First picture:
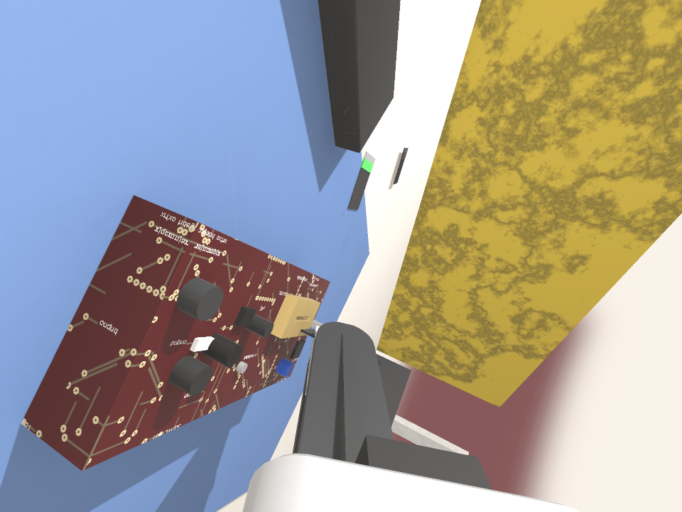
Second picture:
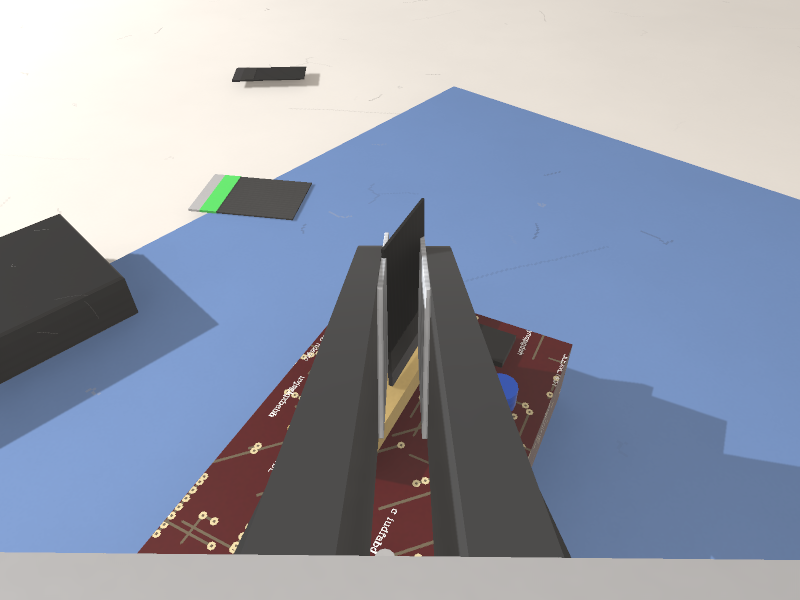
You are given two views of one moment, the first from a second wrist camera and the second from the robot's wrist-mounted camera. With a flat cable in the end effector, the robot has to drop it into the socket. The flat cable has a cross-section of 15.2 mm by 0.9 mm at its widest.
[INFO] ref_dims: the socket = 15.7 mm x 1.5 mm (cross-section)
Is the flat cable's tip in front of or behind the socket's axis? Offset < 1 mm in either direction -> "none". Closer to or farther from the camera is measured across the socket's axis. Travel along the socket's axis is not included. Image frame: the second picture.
Behind
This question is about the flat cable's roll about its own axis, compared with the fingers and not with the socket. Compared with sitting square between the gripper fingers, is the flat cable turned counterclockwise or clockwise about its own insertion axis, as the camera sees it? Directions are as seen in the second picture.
Clockwise
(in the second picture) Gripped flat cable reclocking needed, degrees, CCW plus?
+26°
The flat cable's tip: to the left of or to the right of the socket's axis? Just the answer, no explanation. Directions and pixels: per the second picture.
Right
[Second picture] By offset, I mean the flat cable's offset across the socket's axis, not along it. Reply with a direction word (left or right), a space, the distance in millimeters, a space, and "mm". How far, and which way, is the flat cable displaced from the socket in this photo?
right 8.8 mm
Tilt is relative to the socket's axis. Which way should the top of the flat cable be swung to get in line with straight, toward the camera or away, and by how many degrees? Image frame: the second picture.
Away from the camera, 2°
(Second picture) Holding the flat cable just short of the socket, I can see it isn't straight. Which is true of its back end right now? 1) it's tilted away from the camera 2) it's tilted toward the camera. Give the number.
2
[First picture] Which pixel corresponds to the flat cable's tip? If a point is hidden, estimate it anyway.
[307, 329]
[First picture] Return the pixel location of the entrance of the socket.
[303, 318]
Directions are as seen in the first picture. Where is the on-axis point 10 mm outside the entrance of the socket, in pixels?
[324, 329]
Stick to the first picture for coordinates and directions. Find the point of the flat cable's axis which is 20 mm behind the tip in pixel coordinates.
[348, 350]
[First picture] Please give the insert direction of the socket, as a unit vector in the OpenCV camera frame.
[-0.89, -0.35, 0.27]
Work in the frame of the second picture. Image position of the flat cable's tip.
[407, 358]
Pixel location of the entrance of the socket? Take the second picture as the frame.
[363, 385]
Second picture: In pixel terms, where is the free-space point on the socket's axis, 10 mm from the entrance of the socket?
[361, 350]
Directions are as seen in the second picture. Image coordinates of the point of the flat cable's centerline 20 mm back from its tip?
[405, 286]
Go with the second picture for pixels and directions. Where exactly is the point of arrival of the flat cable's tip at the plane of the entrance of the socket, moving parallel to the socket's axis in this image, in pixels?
[407, 361]
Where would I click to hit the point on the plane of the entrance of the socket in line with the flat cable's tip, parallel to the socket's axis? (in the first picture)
[305, 329]
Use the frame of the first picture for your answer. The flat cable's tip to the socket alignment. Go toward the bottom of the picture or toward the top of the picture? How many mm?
Up, 3.4 mm
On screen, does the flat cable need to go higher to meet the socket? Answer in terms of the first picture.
Yes
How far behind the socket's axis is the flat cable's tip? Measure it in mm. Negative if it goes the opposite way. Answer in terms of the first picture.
10.1
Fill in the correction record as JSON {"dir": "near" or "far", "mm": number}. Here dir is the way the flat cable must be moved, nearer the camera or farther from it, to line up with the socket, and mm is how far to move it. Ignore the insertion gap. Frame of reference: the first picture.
{"dir": "near", "mm": 10.1}
